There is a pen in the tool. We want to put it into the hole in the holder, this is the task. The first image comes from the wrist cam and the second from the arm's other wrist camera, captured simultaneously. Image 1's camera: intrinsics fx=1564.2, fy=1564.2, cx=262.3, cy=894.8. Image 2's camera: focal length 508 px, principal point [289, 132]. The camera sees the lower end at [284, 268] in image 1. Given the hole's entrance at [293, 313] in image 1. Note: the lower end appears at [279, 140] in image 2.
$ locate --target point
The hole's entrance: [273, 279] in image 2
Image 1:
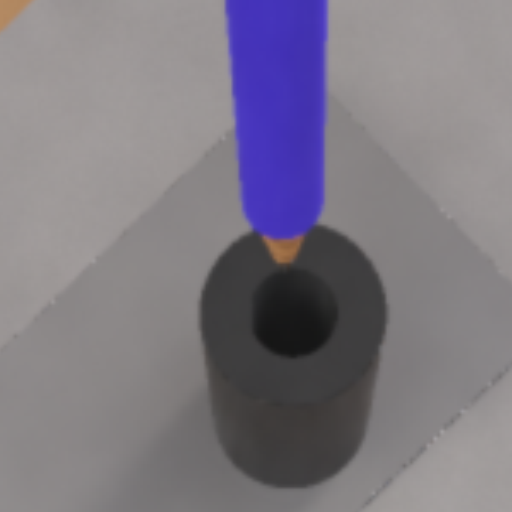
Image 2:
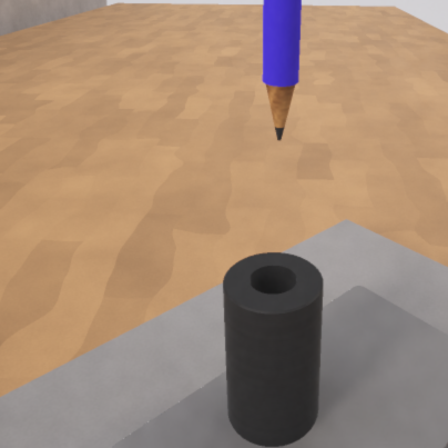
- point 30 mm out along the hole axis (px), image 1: [295, 213]
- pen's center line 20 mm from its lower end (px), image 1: [281, 172]
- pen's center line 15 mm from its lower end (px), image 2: [280, 80]
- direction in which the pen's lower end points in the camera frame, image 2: [-0.03, 0.92, 0.39]
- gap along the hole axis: 33.9 mm
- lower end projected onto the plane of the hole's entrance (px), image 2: [278, 261]
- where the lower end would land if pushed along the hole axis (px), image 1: [283, 372]

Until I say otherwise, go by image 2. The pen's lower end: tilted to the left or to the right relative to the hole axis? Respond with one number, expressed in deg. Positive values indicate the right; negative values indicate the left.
-1

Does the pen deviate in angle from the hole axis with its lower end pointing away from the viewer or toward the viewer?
away

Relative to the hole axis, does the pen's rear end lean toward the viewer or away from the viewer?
toward

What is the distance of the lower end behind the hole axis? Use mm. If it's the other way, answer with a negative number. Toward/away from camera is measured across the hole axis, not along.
7.8

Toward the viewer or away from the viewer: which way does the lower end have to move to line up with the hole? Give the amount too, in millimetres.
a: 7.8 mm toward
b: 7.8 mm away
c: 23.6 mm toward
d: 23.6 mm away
a

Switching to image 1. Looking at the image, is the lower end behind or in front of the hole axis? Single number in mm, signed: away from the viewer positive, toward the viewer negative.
-7.8

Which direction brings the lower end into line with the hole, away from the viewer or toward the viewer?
away

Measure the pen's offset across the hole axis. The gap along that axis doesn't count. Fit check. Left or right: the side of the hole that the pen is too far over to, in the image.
Left

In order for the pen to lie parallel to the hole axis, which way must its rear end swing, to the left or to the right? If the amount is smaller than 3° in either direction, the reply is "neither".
neither
